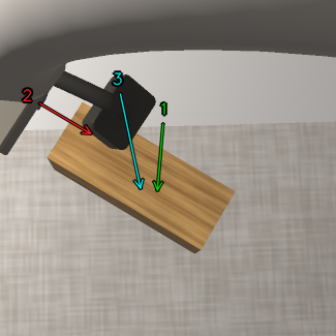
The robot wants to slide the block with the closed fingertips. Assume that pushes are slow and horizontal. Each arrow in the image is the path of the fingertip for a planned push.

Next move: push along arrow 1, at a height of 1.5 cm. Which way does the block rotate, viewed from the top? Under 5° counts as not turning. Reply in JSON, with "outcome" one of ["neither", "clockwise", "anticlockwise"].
{"outcome": "clockwise"}
